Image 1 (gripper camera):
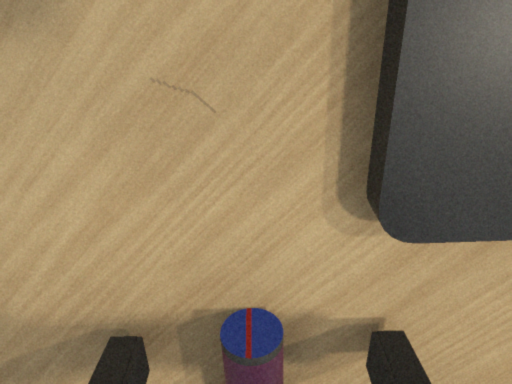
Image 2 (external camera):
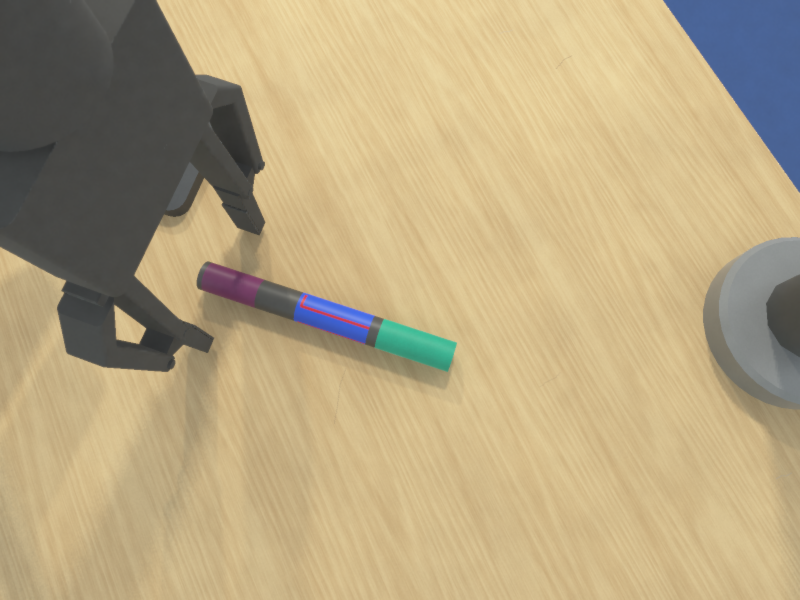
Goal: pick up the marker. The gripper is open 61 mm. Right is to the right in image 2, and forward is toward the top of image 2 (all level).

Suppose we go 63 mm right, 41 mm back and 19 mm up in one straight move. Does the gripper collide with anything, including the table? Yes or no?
No
